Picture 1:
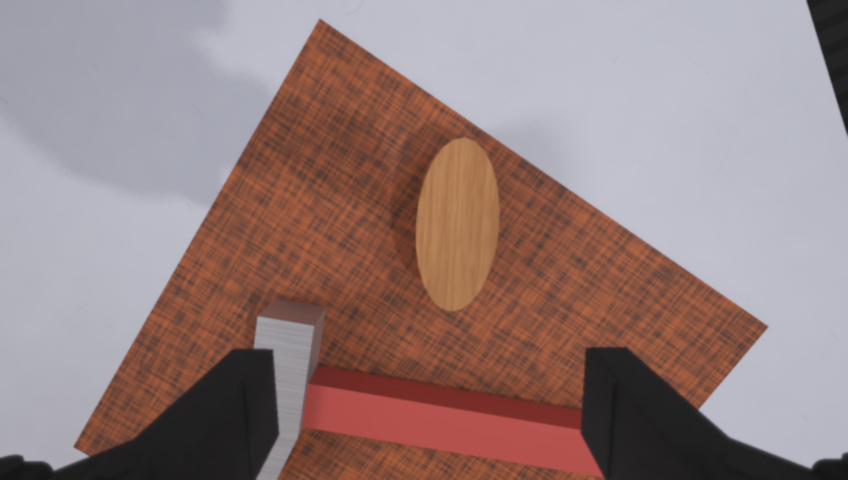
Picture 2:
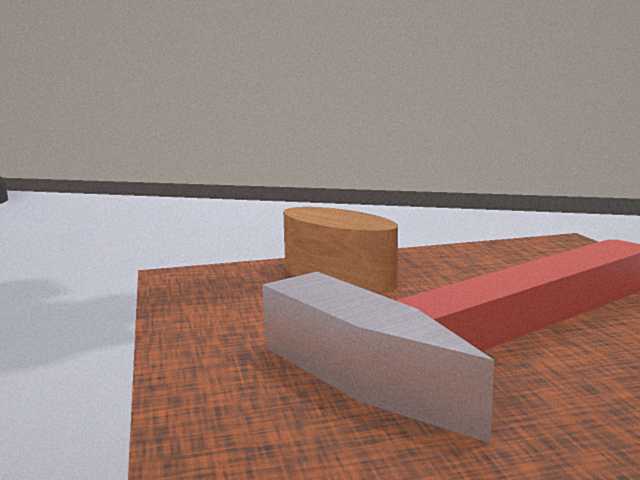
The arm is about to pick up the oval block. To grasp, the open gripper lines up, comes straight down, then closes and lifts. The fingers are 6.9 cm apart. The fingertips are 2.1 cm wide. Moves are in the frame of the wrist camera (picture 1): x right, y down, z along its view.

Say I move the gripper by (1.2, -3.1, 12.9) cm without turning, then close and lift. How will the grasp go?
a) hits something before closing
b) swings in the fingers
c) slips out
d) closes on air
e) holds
e
